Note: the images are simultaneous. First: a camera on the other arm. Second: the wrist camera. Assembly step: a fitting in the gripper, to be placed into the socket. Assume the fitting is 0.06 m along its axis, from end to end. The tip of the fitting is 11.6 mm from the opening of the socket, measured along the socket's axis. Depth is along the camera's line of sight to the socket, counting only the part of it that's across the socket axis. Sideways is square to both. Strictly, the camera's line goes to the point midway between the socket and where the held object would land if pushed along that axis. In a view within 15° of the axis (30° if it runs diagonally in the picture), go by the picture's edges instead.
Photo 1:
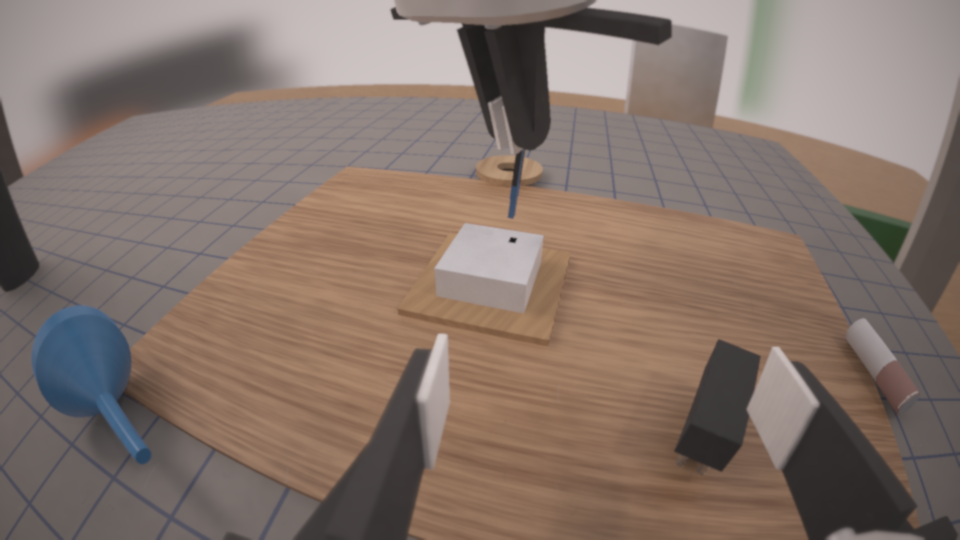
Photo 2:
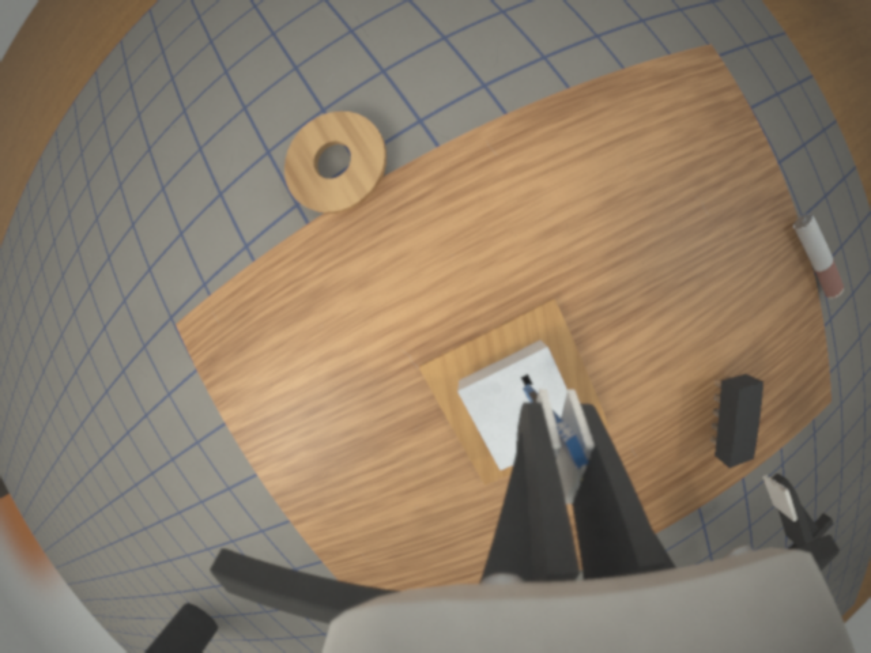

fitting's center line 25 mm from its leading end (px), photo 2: (542, 409)
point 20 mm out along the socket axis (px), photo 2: (535, 398)
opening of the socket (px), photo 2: (526, 380)

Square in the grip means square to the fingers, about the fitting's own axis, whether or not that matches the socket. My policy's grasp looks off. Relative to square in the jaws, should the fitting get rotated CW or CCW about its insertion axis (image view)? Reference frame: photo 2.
CW

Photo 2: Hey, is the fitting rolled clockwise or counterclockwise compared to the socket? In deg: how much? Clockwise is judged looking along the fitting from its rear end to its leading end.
Unclear from this view: somewhere between 15 degrees clockwise and 17 degrees counterclockwise. I'd look again from closer, or from another side.
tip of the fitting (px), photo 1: (511, 216)

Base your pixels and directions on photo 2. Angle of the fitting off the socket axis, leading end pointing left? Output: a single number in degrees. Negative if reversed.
4
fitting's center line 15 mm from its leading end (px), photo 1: (515, 185)
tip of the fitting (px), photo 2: (527, 391)
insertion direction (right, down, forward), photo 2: [0.10, -0.15, 0.98]

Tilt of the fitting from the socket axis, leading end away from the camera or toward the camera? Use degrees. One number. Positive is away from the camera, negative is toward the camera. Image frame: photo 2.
5
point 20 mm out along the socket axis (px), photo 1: (514, 200)
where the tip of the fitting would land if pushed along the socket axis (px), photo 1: (510, 239)
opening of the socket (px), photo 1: (512, 240)
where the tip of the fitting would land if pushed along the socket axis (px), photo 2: (523, 381)
